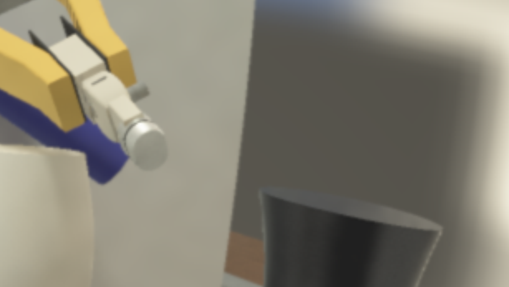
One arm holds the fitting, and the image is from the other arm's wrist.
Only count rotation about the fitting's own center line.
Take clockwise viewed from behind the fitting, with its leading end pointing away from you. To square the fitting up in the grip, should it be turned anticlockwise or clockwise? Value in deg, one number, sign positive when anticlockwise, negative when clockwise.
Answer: +3
